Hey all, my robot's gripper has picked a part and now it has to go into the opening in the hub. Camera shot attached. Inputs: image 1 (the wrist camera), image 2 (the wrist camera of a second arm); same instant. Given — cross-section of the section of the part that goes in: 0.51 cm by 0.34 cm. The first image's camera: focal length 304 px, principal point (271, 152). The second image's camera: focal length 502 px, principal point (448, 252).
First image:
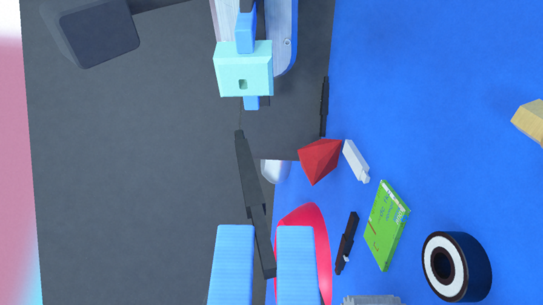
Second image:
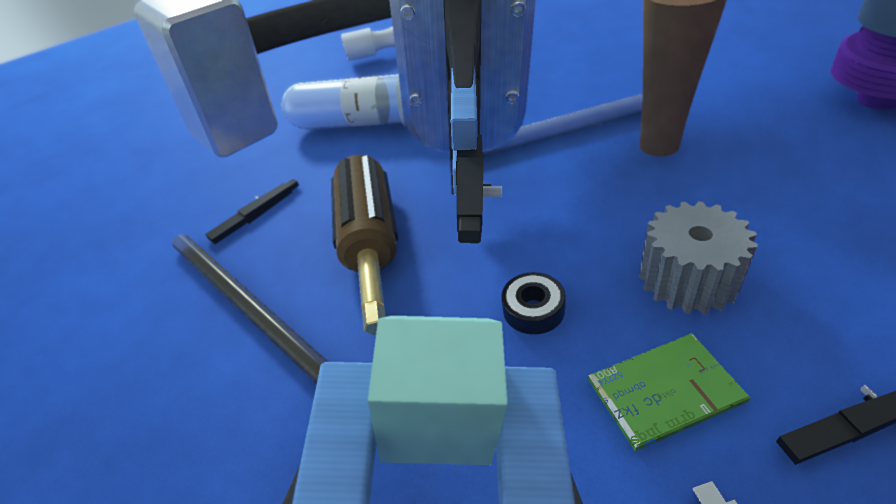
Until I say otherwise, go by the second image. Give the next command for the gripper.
Tilt the part's back end 13.5 deg towards the camera, pivoting on its tip. Twist it 2.2 deg counterclockwise, as seen from its back end. Move the part 3.8 mm left. Then guide it straight in.

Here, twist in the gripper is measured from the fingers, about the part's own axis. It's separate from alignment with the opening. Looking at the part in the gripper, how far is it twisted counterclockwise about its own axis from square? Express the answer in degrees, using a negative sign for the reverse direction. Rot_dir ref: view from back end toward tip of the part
1.5
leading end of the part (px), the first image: (238, 134)
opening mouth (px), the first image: (243, 84)
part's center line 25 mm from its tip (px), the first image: (250, 185)
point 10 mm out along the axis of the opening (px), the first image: (241, 98)
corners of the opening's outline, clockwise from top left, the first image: (238, 79), (246, 79), (247, 89), (239, 89)
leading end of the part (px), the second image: (469, 236)
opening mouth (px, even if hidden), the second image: (450, 347)
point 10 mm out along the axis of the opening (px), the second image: (451, 302)
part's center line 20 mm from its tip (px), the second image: (469, 193)
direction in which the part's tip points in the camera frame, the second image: [-0.04, 0.57, -0.82]
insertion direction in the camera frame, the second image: [-0.01, 0.74, -0.67]
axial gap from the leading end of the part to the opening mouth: 27.7 mm
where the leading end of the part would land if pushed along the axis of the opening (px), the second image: (471, 347)
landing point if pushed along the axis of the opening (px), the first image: (243, 91)
